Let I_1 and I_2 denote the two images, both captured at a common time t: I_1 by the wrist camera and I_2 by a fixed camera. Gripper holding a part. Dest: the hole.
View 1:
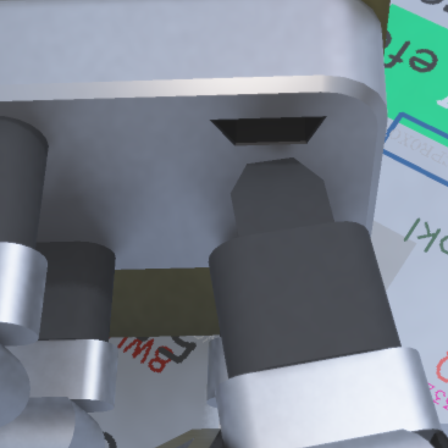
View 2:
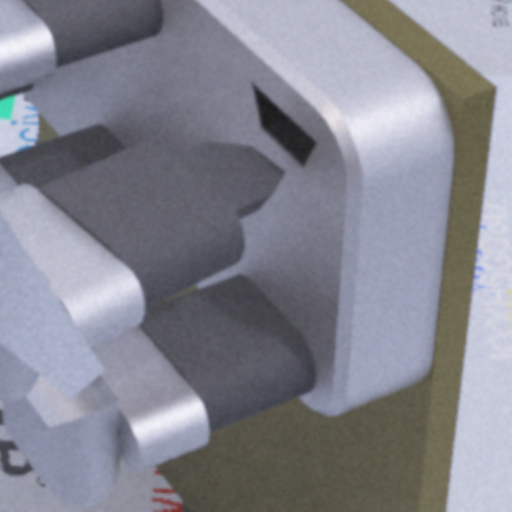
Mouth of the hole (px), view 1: (269, 131)
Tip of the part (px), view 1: (270, 165)
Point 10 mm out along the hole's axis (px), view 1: (269, 182)
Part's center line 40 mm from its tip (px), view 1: (317, 371)
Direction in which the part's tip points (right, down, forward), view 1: [-0.20, -0.89, 0.41]
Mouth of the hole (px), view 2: (282, 130)
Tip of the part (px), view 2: (267, 165)
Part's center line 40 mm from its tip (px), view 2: (79, 253)
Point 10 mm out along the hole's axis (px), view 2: (230, 148)
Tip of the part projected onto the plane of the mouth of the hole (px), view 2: (280, 160)
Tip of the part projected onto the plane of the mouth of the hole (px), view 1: (270, 153)
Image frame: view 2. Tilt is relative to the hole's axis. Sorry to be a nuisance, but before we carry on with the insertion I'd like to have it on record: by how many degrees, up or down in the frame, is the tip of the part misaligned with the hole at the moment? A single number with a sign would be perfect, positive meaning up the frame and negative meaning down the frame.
+4°
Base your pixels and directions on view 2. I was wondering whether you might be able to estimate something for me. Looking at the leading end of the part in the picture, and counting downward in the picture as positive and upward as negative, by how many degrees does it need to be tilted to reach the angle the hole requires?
+4°
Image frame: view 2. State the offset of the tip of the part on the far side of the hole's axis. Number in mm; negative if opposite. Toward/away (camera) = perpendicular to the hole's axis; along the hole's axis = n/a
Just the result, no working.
4.6
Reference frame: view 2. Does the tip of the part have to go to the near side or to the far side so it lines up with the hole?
Near side
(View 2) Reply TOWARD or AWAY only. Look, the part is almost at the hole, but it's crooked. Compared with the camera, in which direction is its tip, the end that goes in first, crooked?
AWAY
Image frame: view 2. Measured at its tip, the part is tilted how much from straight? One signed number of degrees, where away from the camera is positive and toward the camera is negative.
+11°
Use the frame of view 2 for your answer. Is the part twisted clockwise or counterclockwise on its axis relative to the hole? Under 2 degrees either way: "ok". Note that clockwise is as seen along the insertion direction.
Clockwise
